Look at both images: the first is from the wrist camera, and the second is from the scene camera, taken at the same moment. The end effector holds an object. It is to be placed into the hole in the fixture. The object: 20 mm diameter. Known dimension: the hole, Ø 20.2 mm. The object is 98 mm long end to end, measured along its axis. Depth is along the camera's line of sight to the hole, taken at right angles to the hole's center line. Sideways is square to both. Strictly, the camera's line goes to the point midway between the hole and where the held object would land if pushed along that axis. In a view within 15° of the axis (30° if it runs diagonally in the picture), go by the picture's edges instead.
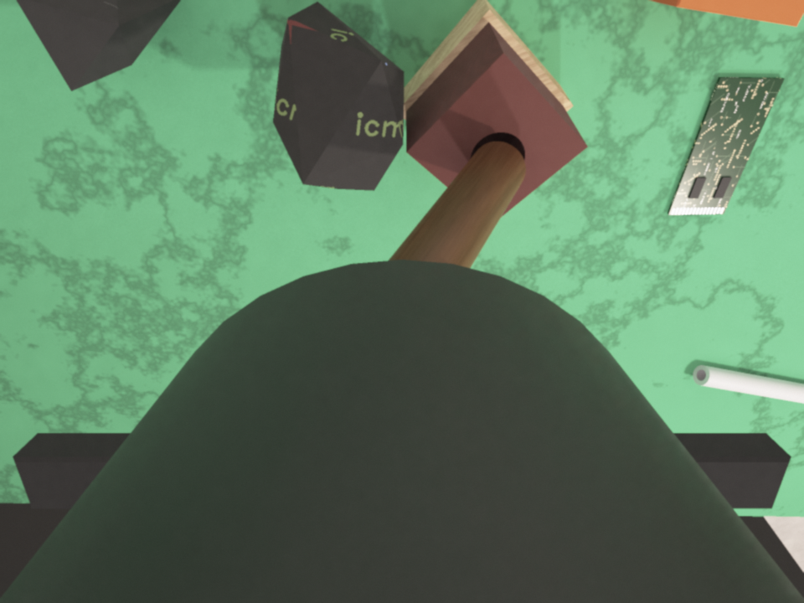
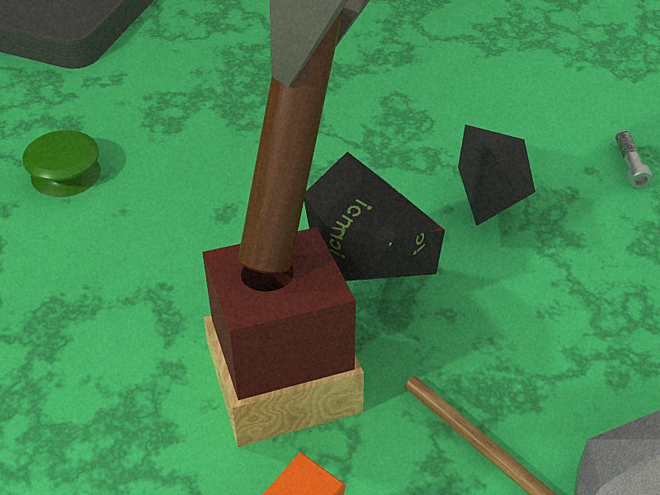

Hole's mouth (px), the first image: (497, 158)
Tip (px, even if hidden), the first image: (499, 166)
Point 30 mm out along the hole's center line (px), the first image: (510, 201)
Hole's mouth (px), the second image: (267, 273)
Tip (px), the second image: (263, 265)
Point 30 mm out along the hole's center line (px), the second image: (262, 210)
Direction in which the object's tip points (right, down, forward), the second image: [-0.21, 0.93, 0.29]
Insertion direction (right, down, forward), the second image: [0.01, 0.77, 0.64]
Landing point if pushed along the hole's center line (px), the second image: (264, 273)
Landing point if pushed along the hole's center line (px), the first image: (498, 161)
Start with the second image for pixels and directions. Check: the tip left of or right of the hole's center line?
Left
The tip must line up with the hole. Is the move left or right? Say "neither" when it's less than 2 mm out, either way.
neither
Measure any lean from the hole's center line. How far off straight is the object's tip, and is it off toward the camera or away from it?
21°, toward the camera
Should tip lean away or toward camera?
away
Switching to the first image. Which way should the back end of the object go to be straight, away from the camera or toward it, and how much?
Away from the camera, 10 degrees.
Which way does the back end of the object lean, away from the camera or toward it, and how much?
Toward the camera, 10 degrees.
